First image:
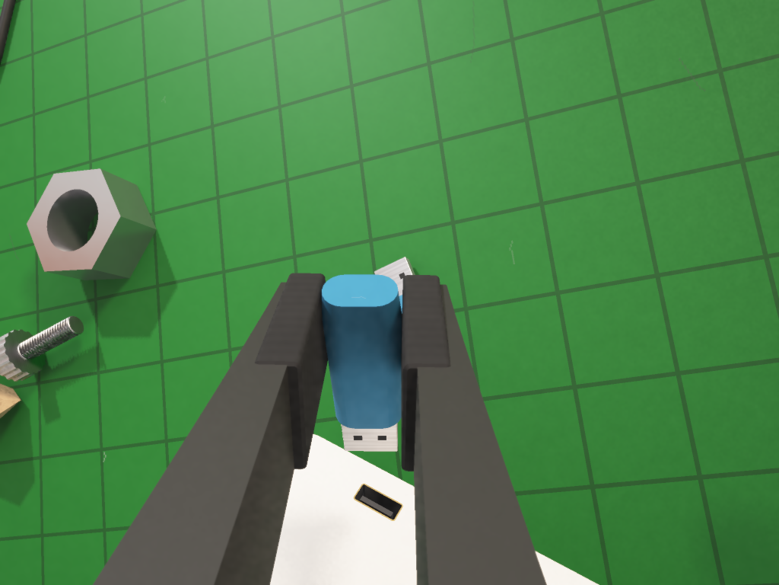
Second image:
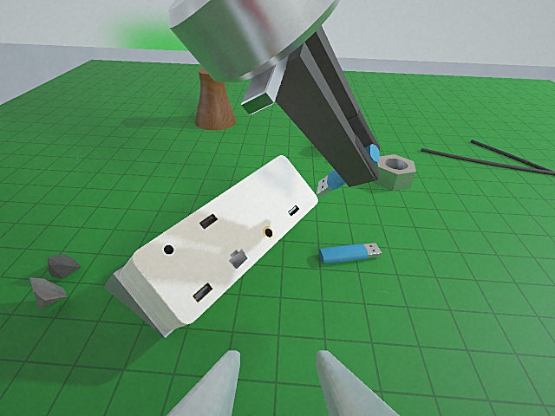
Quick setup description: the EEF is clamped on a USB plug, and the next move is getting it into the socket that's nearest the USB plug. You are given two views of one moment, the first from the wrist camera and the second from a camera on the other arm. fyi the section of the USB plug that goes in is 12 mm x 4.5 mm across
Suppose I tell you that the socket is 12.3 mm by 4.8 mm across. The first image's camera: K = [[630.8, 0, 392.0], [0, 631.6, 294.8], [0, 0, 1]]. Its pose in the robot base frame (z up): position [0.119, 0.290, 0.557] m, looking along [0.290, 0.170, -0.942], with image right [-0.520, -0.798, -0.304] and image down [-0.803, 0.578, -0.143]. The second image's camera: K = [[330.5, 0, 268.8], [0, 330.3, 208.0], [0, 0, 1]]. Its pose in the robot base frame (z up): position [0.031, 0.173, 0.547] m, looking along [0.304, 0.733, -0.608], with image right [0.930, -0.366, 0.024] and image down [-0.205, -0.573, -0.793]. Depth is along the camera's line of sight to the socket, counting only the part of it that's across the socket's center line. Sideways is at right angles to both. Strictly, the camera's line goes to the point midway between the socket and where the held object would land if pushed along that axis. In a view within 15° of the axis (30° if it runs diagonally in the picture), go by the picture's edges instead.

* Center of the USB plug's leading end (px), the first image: [371, 442]
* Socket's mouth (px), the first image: [378, 501]
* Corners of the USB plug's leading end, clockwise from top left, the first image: [345, 434], [397, 434], [397, 451], [344, 451]
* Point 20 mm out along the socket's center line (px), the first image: [377, 465]
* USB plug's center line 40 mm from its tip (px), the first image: [362, 325]
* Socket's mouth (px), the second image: [293, 210]
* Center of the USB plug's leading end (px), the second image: [319, 189]
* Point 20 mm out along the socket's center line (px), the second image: [309, 200]
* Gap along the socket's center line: 34 mm
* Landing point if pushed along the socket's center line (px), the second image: [291, 208]
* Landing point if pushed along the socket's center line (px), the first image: [373, 508]
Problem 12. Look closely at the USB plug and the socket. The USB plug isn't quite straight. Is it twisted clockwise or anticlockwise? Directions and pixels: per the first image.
anticlockwise
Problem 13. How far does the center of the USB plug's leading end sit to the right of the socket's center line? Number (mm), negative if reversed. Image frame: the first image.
-1
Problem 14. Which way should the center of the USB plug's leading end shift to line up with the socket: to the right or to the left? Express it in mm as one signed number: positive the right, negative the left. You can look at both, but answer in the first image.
+1
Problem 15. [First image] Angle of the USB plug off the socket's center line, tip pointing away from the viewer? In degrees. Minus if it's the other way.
-1
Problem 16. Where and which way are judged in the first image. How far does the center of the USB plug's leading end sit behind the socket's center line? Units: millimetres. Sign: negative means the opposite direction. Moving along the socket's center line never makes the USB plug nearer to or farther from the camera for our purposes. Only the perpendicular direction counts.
-2
